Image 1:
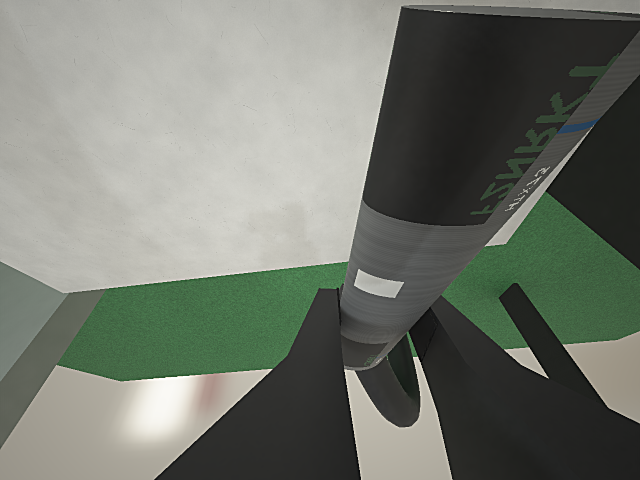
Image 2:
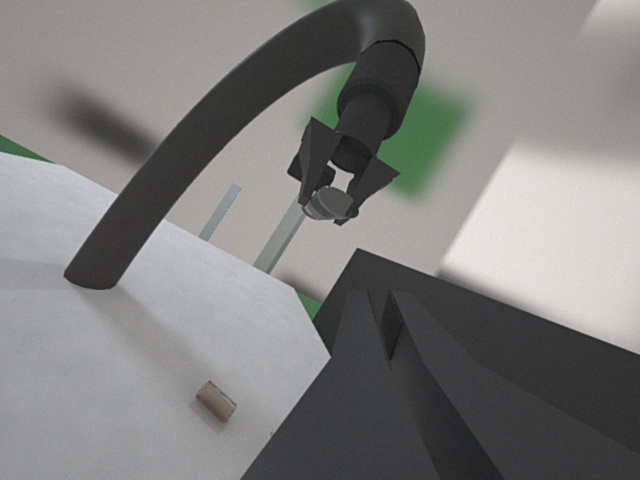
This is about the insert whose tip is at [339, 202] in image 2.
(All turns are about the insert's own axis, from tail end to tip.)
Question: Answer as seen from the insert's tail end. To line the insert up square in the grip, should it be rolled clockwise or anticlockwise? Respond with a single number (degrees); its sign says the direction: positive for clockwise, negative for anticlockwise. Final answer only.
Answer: 4

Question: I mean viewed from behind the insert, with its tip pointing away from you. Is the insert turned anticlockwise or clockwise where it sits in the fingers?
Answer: anticlockwise

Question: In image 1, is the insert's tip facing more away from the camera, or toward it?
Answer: away
